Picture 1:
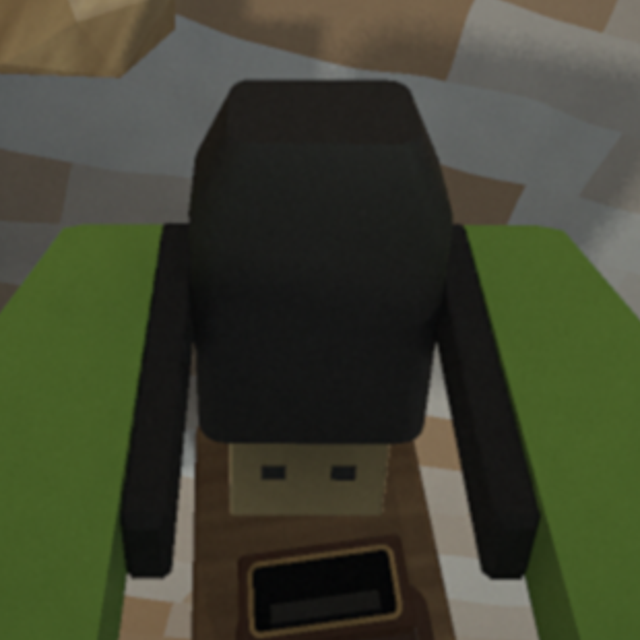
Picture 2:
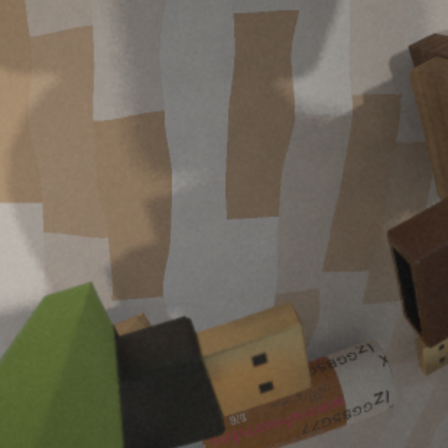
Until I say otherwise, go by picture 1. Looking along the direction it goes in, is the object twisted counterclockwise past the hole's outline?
No.

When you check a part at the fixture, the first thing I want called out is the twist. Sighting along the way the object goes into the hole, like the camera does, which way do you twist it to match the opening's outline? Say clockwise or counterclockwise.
counterclockwise

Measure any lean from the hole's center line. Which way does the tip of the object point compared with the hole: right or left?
Left
